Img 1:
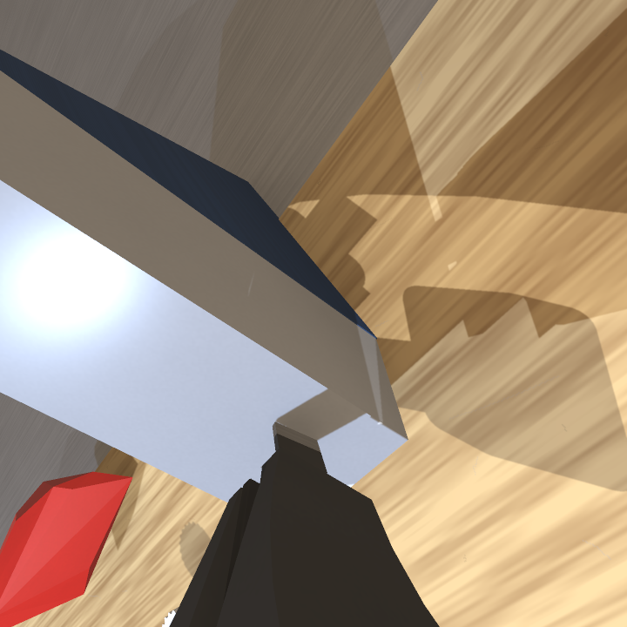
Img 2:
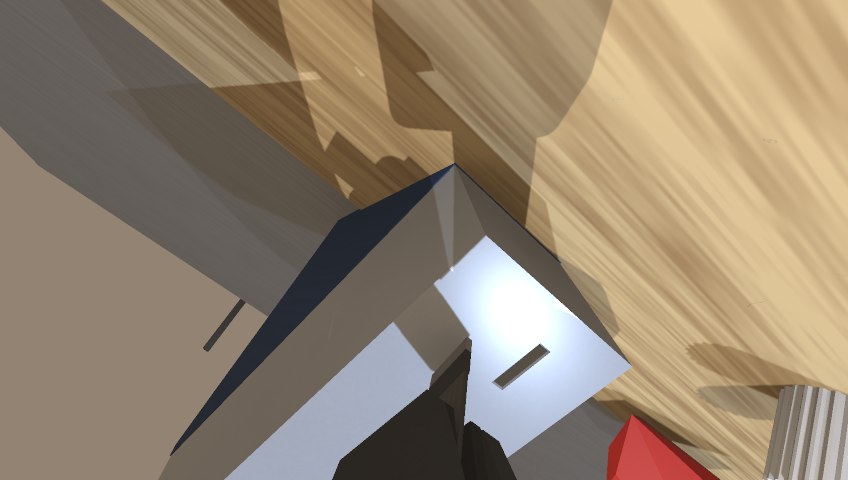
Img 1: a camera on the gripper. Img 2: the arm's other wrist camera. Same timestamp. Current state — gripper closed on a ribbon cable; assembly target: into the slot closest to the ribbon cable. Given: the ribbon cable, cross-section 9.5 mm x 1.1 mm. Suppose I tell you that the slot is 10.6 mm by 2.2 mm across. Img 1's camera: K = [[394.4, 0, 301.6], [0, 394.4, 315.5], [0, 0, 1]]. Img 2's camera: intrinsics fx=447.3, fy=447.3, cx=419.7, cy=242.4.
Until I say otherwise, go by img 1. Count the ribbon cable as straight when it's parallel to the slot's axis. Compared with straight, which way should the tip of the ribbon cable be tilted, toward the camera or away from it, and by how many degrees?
Toward the camera, 12°
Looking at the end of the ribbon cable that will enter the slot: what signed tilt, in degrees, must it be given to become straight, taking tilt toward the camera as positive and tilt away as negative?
12°
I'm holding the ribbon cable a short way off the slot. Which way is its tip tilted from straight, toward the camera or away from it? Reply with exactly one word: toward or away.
away
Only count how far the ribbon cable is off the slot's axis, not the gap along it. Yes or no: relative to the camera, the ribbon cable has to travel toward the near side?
No
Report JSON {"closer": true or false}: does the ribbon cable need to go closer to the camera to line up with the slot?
{"closer": false}
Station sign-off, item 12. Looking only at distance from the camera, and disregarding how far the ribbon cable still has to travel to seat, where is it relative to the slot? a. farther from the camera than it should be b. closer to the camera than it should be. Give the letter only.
b
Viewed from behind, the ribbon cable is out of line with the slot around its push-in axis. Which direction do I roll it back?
Clockwise
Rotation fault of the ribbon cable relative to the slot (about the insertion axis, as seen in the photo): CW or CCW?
CCW
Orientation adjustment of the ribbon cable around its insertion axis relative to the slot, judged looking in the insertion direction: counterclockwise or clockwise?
clockwise
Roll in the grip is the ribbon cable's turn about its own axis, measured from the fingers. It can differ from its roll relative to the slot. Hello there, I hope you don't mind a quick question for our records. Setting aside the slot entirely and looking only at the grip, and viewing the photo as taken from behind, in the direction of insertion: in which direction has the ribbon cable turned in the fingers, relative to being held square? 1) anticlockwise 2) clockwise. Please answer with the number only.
1
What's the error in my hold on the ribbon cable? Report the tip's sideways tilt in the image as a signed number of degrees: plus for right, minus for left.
-8°
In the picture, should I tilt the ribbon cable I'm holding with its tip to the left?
No
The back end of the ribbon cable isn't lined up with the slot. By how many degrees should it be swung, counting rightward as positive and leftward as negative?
-8°
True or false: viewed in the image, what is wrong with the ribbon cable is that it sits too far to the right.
True
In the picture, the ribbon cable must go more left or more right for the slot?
More left
